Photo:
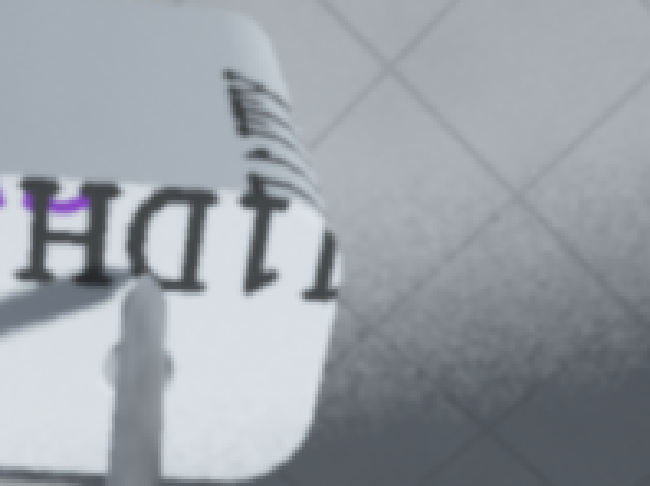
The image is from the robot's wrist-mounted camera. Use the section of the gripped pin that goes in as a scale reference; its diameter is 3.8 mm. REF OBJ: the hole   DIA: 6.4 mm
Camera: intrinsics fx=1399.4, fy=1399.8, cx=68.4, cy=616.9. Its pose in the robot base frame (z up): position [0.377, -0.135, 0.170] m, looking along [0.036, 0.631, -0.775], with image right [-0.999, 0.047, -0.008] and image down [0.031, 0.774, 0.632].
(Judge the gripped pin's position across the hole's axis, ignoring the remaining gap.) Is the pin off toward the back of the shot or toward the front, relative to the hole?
Toward the front
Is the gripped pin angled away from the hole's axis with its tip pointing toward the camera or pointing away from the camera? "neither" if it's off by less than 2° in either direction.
neither
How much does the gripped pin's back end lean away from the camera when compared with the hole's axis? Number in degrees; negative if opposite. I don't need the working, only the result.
-1
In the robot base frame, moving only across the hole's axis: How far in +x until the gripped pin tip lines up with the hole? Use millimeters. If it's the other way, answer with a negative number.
1.0
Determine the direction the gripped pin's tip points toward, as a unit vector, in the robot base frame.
[-0.06, 0.01, -1.00]
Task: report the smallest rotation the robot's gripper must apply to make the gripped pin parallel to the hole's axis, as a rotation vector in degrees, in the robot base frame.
[-1, -4, 0]
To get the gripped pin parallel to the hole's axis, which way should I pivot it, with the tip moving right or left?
Left
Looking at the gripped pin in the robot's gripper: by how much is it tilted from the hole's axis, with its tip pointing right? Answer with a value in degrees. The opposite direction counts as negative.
4
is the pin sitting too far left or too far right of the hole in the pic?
too far right
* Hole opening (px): (136,370)
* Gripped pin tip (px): (146,275)
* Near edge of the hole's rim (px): (134,339)
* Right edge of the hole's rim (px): (170,367)
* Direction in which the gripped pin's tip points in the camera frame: [0.07, -0.62, 0.78]
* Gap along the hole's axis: 1.4 mm
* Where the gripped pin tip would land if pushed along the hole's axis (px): (146,268)
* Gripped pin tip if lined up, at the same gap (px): (136,378)
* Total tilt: 4°
